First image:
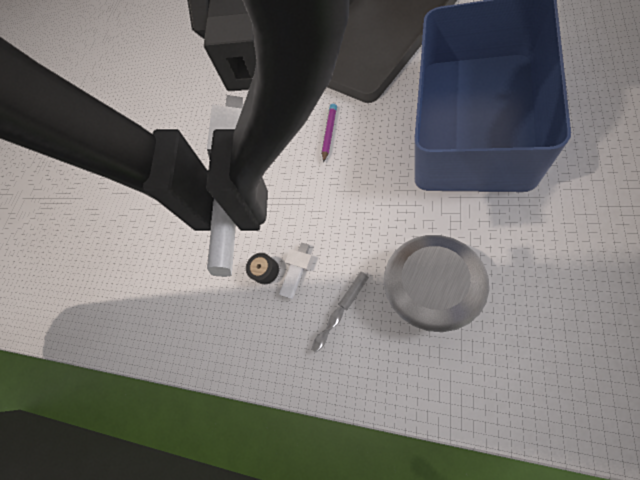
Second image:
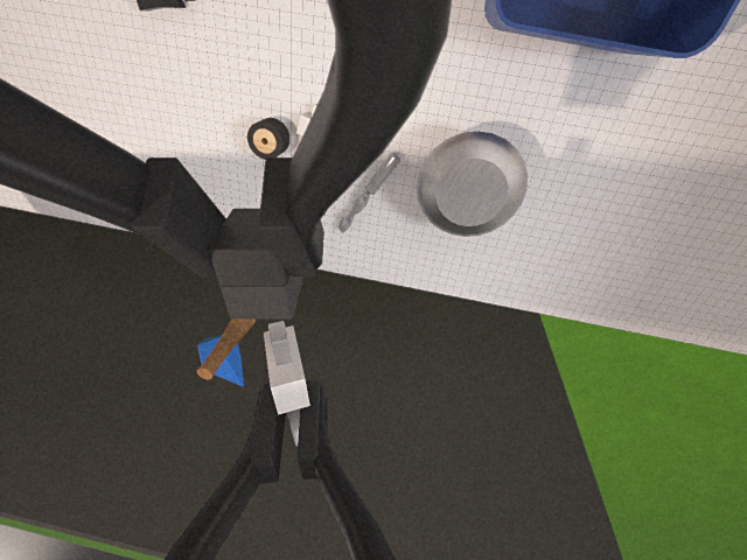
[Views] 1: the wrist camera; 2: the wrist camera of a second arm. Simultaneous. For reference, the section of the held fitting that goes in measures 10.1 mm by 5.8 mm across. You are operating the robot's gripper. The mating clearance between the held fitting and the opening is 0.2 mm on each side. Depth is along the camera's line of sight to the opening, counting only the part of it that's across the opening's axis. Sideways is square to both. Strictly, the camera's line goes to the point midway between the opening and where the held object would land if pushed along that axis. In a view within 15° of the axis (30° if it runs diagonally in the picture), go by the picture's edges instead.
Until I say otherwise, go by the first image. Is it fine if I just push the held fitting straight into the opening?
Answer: No. Roll the held fitting 18° counterclockwise, as seen from its tail end. Then push it straight in.
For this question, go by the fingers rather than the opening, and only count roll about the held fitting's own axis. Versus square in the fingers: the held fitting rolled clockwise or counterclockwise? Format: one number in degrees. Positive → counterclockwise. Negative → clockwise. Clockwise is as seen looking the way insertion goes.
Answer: -13
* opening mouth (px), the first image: (239, 68)
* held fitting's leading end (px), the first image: (235, 104)
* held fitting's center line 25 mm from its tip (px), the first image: (230, 163)
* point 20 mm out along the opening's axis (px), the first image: (235, 111)
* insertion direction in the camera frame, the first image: [0.01, -0.96, 0.29]
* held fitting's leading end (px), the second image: (277, 331)
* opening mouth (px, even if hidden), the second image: (269, 294)
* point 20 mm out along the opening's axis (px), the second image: (279, 337)
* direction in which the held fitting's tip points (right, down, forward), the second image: [0.00, -0.79, -0.61]
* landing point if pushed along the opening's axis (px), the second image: (269, 294)
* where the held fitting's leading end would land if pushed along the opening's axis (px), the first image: (238, 68)
